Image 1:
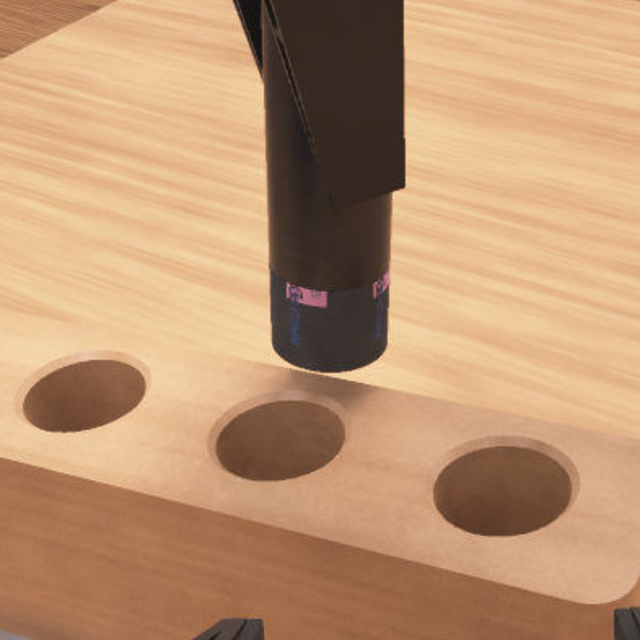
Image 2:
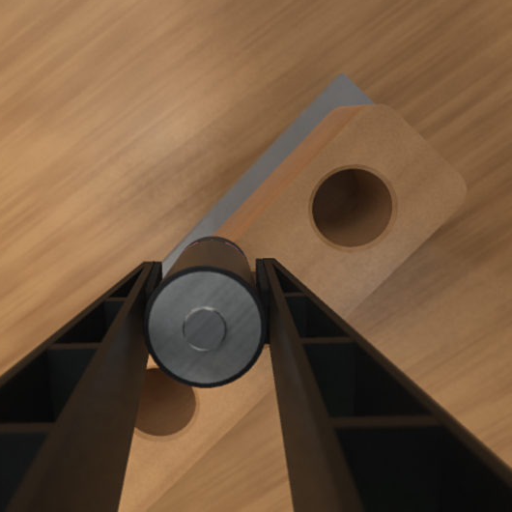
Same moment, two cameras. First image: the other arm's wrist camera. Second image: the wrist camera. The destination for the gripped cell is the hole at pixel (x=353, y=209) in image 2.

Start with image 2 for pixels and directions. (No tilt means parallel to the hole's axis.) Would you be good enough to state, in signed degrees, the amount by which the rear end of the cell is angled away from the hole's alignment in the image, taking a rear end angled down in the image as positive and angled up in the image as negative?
-7°
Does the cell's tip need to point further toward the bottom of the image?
No
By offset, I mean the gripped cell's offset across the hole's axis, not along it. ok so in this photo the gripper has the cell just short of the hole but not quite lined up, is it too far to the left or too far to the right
too far to the left
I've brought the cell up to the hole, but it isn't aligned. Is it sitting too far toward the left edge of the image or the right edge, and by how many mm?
The left edge, 40.4 mm
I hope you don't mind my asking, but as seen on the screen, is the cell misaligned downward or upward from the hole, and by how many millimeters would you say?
Downward, 17.3 mm
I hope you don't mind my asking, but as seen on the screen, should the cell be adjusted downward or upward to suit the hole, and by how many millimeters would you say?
Upward, 17.3 mm
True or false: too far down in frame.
True
